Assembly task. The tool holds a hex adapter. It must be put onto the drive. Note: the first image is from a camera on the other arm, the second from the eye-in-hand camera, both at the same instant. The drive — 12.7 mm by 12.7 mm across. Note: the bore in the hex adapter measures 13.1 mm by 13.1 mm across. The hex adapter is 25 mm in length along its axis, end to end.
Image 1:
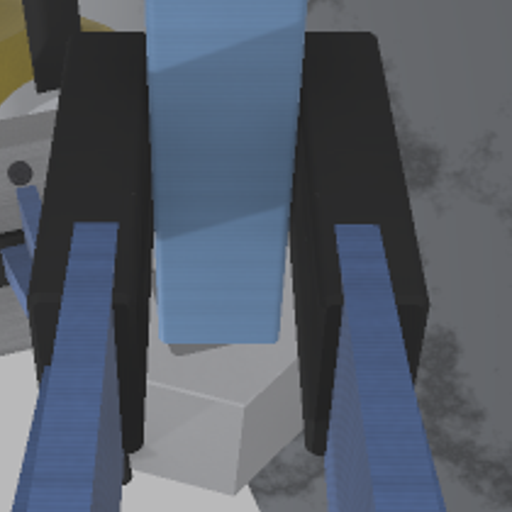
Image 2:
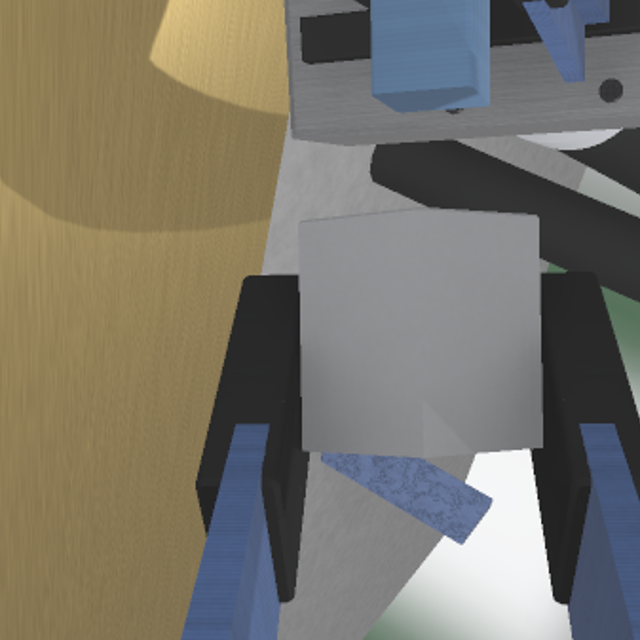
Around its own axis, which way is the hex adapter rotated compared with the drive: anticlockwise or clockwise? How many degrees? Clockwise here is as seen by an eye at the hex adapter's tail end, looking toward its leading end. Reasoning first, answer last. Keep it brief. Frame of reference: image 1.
Across its leading end, its midline runs from (109, 324) to (307, 280)
Matched to the drive, that would run from (106, 300) to (312, 304)
So it's rolled about 16° clockwise
So: clockwise, 16 deg
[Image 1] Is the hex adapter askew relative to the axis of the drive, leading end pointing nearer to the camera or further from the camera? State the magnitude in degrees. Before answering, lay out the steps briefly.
Leading end at (209, 302)
20 mm back along its center line: (204, 381)
If it were straight, that would be at (208, 389)
The difference has a component of 7.9 px further from the camera
At about 6.24 px/mm, that's 7.9 / 6.24 = 1.3 mm
Its tail end leans asin(1.3 / 20) = 4° that way, so its leading end points nearer to the camera
So: nearer, 4 deg
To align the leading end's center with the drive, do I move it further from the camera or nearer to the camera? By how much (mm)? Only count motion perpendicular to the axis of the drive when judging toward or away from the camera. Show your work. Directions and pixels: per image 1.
Image 1: leading end at (209, 302), drive at (218, 295)
Image 2: leading end at (416, 226), drive at (432, 100)
Let g be the gap along the axis, d the offset away from image 1's camera, and s the offset to the right in image 1
s ≈ -1.0 mm
In image 1 it looks 0.9 mm out along the axis: 0.6 g - 0.8 d - 0.01 s = 0.9
In image 2 it looks 14.1 mm out along the axis: 0.98 g - 0.19 d + 0.05 s = 14.1
Solving: g = 16.6 mm, d = 11.4 mm
So: nearer, 11.4 mm
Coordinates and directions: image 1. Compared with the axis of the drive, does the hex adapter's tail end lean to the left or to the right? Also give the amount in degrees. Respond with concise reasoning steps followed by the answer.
Leading end at (209, 302)
20 mm back along its center line: (204, 381)
If it were straight, that would be at (208, 389)
The difference has a component of 4.0 px to the left
At about 7.24 px/mm, that's 4.0 / 7.24 = 0.6 mm
Its tail end leans asin(0.6 / 20) = 2° that way, so its leading end points to the right
So: left, 2 deg
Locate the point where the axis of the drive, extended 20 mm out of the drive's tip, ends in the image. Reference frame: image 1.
(216, 395)
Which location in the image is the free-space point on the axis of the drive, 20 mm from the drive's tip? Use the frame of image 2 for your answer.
(433, 258)
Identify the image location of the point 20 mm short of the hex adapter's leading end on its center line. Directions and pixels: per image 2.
(420, 399)
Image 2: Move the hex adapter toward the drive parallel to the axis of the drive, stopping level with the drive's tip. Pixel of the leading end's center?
(415, 81)
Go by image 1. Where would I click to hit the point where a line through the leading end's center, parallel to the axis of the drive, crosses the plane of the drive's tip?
(210, 215)
